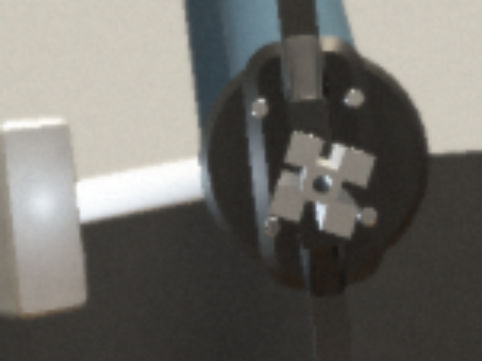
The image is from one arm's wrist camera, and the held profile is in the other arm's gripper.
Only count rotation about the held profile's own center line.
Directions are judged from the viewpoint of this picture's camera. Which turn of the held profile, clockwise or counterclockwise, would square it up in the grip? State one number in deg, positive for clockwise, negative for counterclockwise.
-23.4

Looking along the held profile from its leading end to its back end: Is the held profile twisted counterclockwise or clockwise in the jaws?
Clockwise

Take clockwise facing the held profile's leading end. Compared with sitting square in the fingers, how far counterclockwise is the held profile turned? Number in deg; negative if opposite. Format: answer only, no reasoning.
-23.4
